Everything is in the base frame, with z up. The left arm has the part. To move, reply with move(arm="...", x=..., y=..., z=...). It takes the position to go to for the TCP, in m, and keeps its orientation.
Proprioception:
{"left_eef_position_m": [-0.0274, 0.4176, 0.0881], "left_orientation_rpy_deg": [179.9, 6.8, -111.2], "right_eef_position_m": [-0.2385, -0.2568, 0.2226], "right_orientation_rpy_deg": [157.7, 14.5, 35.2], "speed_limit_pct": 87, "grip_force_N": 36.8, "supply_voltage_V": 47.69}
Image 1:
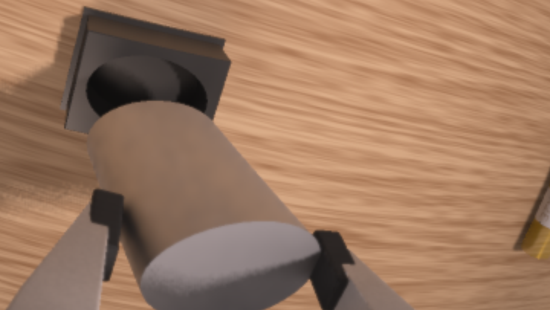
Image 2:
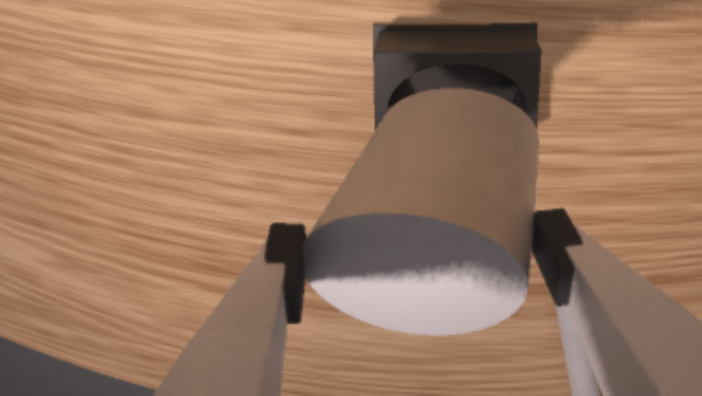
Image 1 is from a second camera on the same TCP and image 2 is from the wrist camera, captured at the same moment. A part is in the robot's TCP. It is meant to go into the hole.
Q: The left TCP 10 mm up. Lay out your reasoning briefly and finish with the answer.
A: Now at [-0.0274, 0.4176, 0.0881]
Move by [0.0000, 0.0000, 0.0100]
x: -0.0274 + 0.0000 = -0.0274
y: 0.4176 + 0.0000 = 0.4176
z: 0.0881 + 0.0100 = 0.0981
=> move(arm="left", x=-0.0274, y=0.4176, z=0.0981)
